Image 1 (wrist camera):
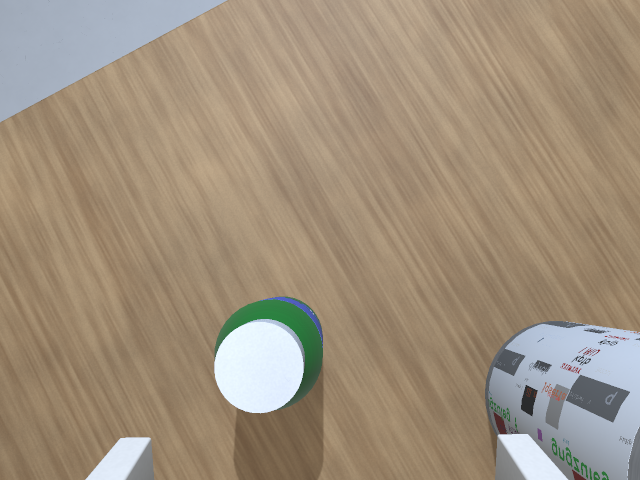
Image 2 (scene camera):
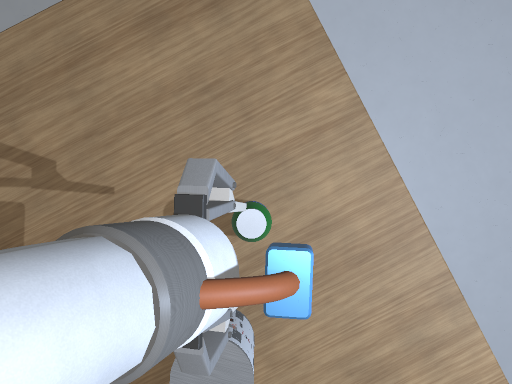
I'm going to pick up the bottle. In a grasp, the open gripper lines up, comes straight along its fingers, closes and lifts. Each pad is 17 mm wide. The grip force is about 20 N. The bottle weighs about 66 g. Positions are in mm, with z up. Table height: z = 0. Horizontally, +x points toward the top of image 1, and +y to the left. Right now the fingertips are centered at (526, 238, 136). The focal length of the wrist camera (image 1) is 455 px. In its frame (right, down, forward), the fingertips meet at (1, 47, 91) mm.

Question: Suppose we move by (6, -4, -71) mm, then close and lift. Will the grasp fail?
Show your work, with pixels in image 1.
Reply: Open fingertips: (238, 376) and (429, 375)
Their height above the table: 65 mm
Way in: a finger hits the bottle at (226, 397).
Answer: Yes.

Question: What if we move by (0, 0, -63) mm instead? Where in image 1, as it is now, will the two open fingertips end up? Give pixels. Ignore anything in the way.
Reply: (221, 398) and (423, 396)

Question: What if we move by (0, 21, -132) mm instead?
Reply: (210, 363) and (349, 362)

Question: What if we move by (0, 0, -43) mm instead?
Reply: (208, 415) and (439, 413)

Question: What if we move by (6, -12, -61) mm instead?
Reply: (257, 383) and (461, 381)

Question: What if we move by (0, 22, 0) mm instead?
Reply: (44, 476) and (385, 473)
